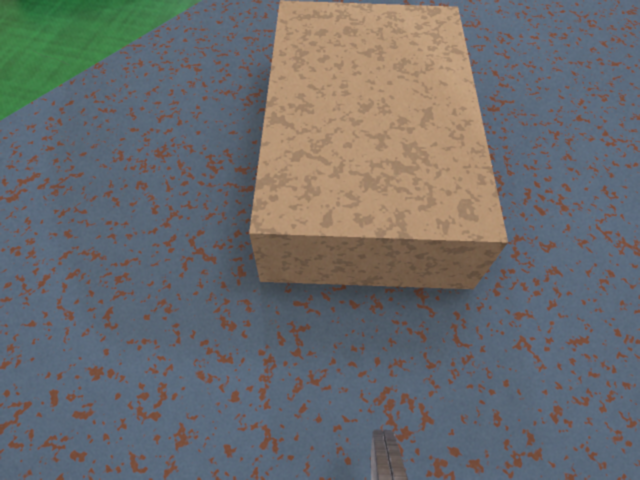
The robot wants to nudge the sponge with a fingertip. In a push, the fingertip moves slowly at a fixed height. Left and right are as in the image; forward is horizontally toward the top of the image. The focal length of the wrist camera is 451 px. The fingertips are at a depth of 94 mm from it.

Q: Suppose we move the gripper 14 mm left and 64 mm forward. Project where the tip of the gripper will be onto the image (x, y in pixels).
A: (315, 193)

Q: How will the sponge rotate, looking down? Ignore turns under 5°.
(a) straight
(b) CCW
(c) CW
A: c
